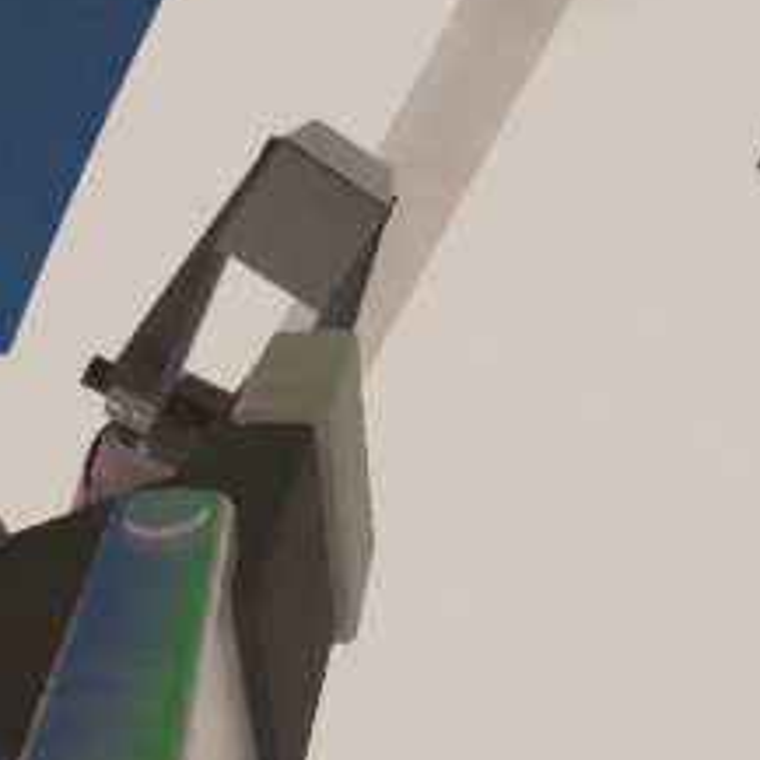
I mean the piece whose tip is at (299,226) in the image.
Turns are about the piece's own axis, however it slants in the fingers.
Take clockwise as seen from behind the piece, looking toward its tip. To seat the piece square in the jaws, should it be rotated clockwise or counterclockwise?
clockwise

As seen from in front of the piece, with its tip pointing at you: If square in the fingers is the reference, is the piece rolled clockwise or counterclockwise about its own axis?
clockwise

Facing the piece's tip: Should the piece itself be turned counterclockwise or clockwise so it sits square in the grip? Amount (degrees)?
7.0 deg counterclockwise

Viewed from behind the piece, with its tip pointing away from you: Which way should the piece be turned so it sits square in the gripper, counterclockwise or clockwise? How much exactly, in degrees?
7.0 deg clockwise
